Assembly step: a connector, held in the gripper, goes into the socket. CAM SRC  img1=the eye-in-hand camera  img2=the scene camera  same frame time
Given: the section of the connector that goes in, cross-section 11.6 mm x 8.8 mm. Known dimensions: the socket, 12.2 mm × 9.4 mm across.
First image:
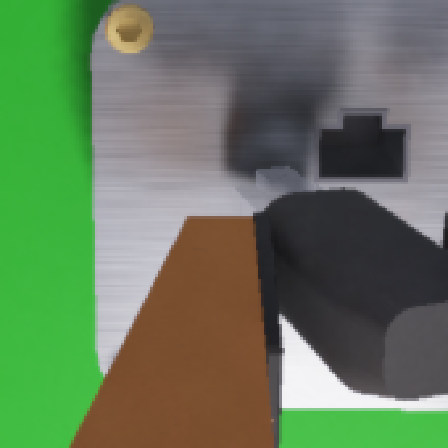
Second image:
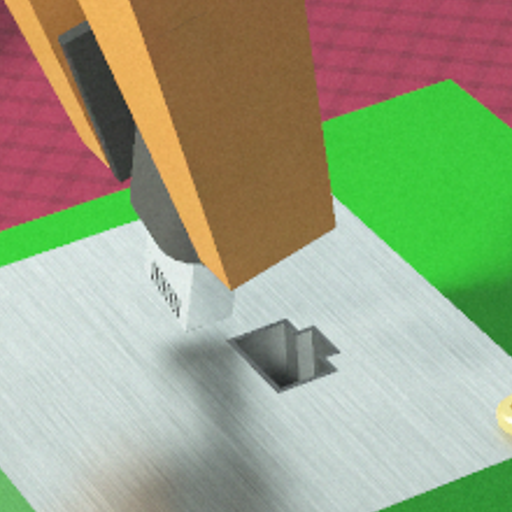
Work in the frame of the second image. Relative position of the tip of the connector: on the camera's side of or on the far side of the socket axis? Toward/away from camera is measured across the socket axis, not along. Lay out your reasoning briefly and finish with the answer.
The second image: leading end at [187, 293], socket at [282, 355]
The first image: leading end at [271, 205], socket at [361, 153]
Let g be the gap along the axis, d the offset away from the second image's camera, and s the offset to the right in the second image
s ≈ -11.2 mm
In the second image it looks 8.8 mm out along the axis: 0.82 g + 0.58 d + 0.01 s = 8.8
In the first image it looks 0.8 mm out along the axis: 0.33 g - 0.75 d - 0.56 s = 0.8
Solving: g = 4.4 mm, d = 9.2 mm
Answer: Far side
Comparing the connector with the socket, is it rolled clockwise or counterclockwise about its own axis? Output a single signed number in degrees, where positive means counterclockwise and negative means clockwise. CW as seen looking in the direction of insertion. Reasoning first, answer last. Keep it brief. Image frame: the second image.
Across its leading end, its midline runs from [156, 303] to [218, 282]
Matched to the socket, that would run from [156, 303] to [218, 282]
So it's rolled about 0°
Answer: 0
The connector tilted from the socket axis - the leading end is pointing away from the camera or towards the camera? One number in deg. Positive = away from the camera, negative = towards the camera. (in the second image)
15
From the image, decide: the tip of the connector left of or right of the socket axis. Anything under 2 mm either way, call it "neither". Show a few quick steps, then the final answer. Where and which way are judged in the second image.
Leading end at [187, 293], socket at [282, 355]
Gap along the axis ≈ 4.4 mm
Pushed straight in, it lands at [190, 321]
Its miss has a component of 88.5 px left
Scale that way ≈ 7.89 px/mm
Offset = 88.5 / 7.89 = 11.2 mm
Answer: Left
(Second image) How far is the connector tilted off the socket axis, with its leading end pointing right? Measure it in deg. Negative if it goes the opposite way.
-8
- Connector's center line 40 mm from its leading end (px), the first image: [414, 332]
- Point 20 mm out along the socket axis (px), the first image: [387, 202]
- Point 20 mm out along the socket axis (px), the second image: [271, 222]
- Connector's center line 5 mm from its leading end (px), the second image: [190, 267]
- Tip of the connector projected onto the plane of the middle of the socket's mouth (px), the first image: [269, 194]
